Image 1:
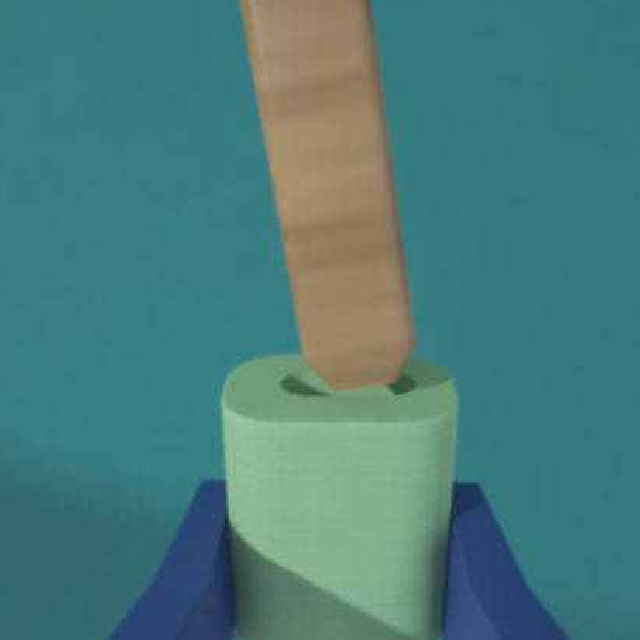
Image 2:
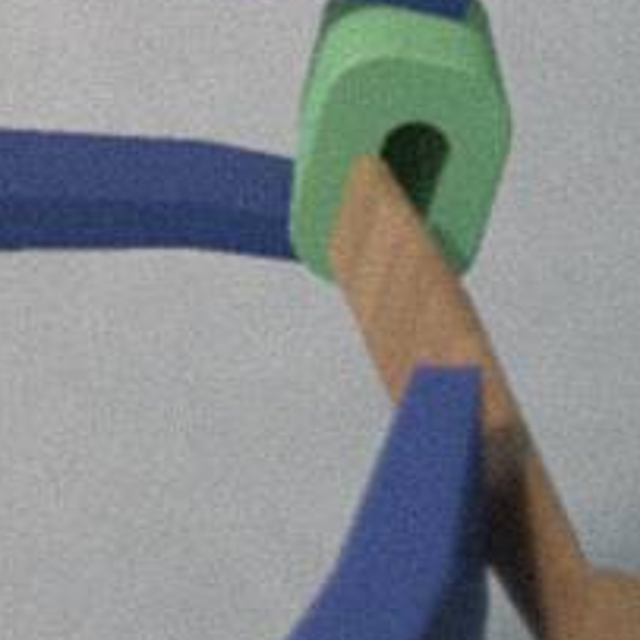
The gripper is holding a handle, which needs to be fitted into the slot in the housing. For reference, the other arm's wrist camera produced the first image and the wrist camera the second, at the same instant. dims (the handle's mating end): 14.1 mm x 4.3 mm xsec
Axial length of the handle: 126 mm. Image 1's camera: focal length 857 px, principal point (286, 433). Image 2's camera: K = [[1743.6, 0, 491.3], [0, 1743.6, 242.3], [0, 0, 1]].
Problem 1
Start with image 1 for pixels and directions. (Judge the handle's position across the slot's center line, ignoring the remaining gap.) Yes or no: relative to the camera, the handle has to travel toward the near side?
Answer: No

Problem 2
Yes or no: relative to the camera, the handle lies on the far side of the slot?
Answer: No

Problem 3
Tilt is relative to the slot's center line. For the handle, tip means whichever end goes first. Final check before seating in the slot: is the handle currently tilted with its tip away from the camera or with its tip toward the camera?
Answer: It is tilted with its tip 6.1° toward the camera.

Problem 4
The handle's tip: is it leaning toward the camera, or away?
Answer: toward

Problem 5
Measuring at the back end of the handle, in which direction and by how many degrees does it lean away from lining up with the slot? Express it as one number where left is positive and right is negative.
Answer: +9.4°

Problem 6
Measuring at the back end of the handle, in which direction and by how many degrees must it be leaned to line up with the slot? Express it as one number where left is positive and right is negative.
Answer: -9.4°

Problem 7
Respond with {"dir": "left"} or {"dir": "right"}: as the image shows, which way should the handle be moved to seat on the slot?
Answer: {"dir": "left"}
